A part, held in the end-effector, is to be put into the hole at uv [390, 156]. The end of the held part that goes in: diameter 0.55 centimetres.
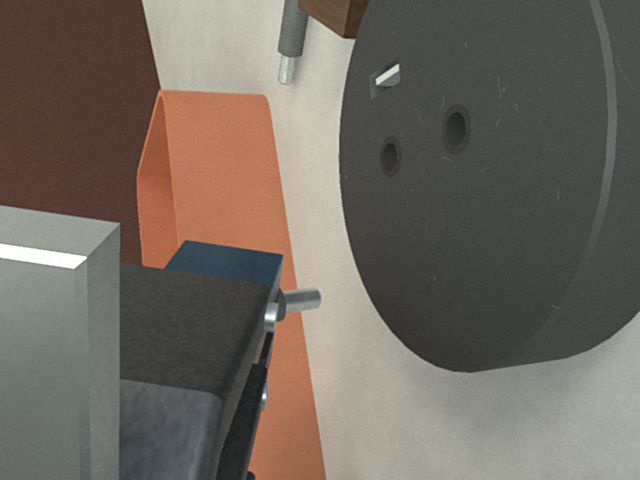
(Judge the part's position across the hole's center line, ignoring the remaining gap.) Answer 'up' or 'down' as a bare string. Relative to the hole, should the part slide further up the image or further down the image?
up
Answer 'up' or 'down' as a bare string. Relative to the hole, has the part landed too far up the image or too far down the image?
down
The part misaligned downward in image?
Yes
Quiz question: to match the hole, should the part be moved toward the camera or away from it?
Toward it
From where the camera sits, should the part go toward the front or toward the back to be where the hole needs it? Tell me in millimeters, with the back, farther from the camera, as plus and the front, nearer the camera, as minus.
-31 mm
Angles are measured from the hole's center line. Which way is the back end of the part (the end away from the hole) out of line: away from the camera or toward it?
Toward it
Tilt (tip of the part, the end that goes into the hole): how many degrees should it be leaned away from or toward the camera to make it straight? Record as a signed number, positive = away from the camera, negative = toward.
-6°
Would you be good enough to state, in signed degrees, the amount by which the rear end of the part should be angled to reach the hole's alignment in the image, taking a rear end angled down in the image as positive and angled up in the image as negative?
-3°
